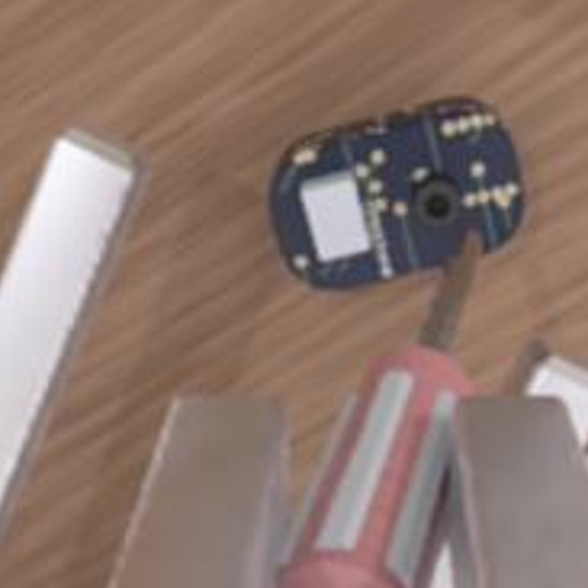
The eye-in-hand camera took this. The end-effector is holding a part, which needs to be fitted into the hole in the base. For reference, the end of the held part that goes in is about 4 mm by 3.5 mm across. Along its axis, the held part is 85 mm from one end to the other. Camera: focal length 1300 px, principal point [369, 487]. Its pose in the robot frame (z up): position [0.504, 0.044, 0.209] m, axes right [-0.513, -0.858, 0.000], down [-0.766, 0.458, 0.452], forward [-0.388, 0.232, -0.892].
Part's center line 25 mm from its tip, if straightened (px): [484, 301]
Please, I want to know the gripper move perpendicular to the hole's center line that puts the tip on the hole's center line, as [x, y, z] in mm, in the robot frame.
[2.0, 3.0, 0.0]
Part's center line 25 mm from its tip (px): [442, 321]
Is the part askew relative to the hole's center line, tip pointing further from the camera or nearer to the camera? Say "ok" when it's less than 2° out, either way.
Nearer
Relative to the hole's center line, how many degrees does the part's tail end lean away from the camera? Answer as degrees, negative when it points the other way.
4
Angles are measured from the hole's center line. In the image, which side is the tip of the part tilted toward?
Right
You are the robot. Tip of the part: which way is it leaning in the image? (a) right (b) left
a
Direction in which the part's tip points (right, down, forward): [0.20, -0.54, 0.82]
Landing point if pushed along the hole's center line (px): [461, 207]
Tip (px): [470, 241]
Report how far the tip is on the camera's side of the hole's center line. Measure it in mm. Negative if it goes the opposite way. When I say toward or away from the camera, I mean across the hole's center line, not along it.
-1.0
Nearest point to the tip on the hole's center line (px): [443, 240]
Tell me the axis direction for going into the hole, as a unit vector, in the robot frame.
[0.00, 0.00, -1.00]
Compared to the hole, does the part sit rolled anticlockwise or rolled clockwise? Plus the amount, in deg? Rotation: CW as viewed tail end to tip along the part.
Unclear from this view: probably between 29° clockwise and 1° clockwise. I'd look again from closer, or from another side.
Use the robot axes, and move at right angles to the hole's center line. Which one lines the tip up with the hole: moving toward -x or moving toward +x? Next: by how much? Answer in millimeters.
2.0 mm +x
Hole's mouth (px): [437, 205]
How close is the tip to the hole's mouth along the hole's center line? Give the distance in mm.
Can't tell exactly from nearly end-on: about 14 to 34 mm. A look from the side would settle it.
